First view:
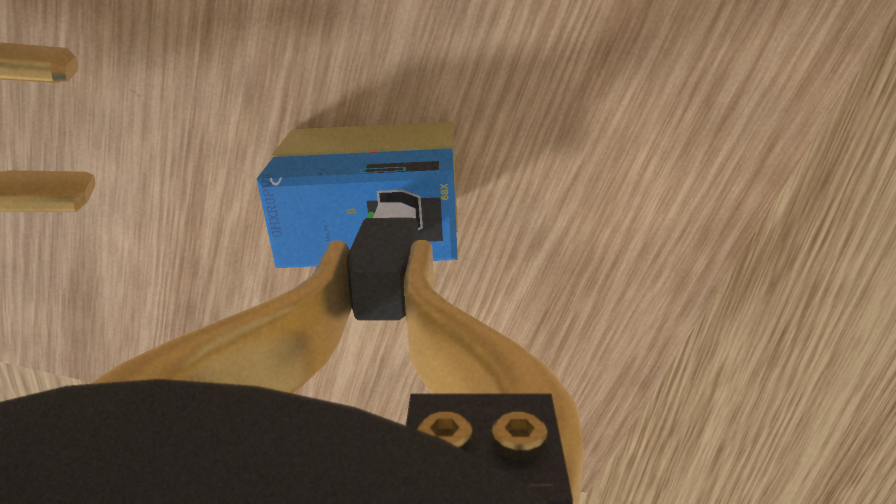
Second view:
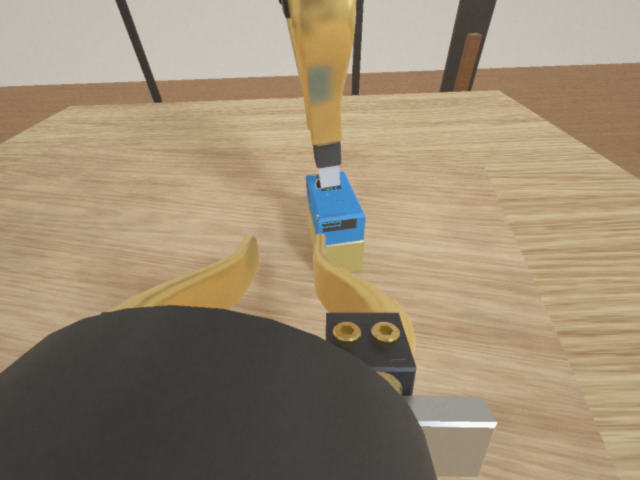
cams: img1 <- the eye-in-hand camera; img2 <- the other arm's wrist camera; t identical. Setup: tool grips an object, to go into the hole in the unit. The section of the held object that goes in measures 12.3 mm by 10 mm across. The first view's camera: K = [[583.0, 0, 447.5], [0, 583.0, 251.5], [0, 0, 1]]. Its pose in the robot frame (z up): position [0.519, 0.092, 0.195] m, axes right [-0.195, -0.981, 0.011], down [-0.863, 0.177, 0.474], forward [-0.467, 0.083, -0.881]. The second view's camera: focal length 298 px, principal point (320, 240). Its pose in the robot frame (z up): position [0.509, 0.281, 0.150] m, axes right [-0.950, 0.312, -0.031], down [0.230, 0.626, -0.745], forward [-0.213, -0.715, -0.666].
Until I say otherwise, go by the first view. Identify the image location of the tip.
(398, 222)
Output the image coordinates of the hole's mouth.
(400, 213)
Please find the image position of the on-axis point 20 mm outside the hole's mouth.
(395, 246)
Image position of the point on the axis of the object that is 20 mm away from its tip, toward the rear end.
(389, 252)
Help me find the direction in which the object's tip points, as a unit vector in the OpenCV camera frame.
[0.03, -0.41, 0.91]
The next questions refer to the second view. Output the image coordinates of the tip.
(329, 182)
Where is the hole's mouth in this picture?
(325, 183)
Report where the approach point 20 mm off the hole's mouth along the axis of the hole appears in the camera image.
(324, 155)
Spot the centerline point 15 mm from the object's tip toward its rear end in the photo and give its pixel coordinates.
(327, 162)
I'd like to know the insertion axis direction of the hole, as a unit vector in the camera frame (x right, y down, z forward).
[0.03, 0.75, 0.67]
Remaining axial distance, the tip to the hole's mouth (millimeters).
0.7 mm
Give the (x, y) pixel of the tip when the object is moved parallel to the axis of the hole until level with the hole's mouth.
(329, 183)
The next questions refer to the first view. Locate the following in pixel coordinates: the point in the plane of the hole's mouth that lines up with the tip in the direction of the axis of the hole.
(398, 221)
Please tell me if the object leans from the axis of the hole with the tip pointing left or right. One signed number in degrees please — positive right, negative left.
3
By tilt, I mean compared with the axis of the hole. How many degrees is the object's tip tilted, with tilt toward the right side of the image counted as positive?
3°
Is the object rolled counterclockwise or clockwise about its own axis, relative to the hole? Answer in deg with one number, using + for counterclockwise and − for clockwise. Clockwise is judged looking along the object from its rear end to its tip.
-1
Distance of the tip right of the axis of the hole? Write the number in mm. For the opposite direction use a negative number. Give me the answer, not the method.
-0.1
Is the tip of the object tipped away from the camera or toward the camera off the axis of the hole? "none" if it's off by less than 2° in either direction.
away
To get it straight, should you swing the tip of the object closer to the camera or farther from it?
closer
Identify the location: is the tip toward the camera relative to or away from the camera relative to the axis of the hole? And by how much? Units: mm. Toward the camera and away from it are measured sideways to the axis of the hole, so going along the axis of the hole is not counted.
2.7 mm away
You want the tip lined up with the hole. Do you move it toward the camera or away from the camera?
toward
